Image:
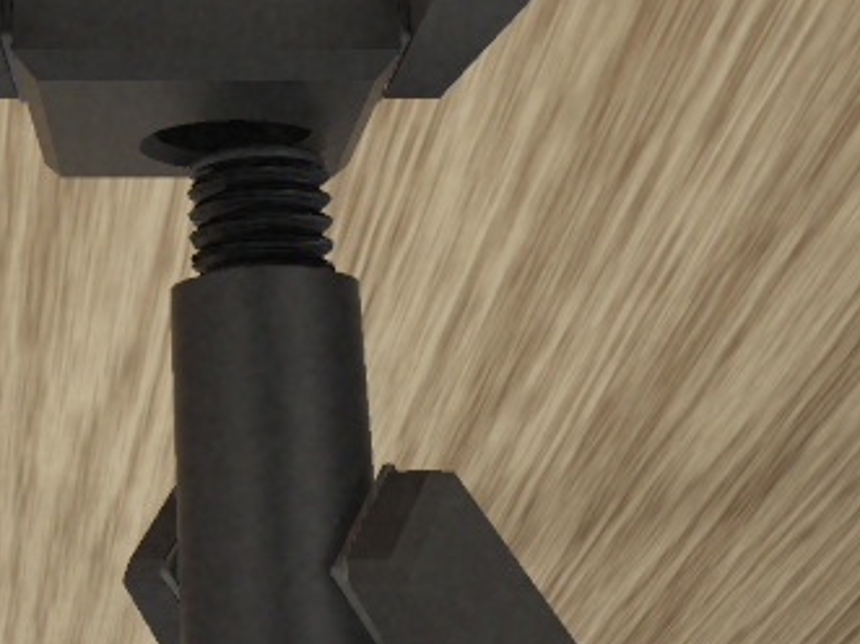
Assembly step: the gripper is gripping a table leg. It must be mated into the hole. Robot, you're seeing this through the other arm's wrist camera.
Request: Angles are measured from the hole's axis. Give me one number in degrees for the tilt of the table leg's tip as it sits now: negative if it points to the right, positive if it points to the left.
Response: +2°

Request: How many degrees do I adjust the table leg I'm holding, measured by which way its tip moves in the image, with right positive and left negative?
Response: 2°

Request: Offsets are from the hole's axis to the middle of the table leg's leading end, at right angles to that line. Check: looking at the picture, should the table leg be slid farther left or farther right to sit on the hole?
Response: Farther left

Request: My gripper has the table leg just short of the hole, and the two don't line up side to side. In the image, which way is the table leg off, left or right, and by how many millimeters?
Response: Right, 2.7 mm
